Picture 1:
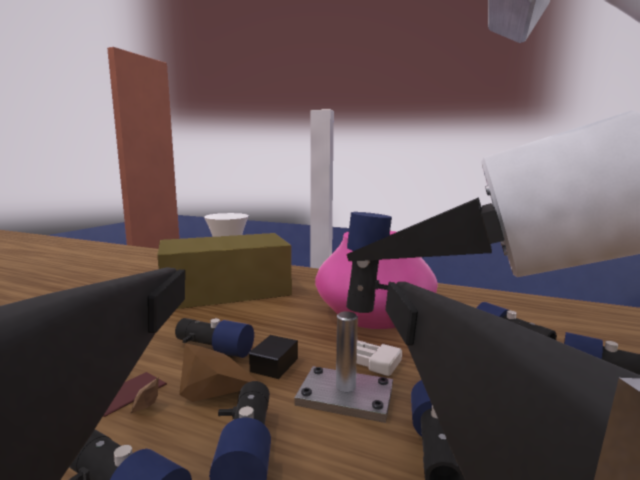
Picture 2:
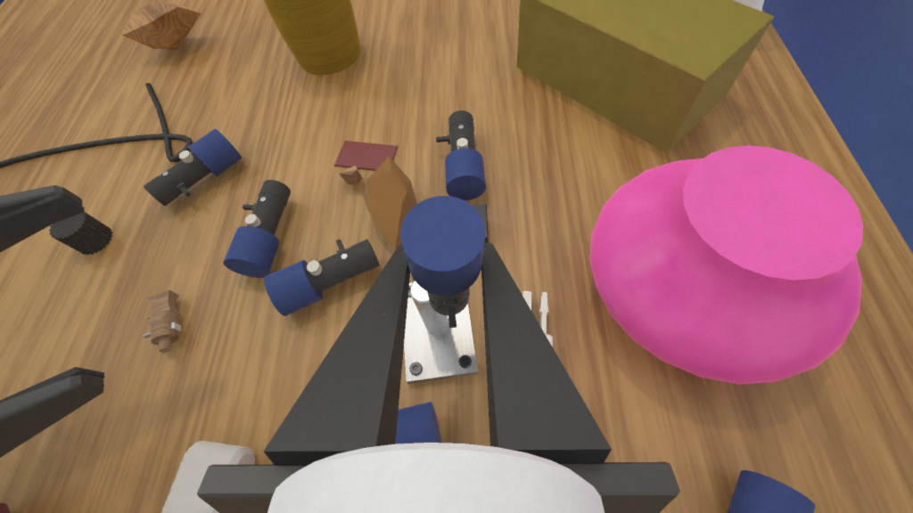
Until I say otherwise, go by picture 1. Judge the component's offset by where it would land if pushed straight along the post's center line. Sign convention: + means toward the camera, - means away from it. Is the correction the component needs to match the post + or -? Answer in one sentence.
The correction is +.

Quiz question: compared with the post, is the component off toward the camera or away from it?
Away from it

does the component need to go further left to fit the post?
yes

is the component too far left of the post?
no

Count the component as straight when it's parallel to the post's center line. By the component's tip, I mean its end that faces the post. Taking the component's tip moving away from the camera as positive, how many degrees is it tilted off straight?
-2.5°

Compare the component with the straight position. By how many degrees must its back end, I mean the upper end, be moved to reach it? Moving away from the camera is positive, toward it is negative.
-2.5°

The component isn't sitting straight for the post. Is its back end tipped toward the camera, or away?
Away

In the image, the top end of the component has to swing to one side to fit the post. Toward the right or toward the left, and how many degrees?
Toward the left, 5.2°
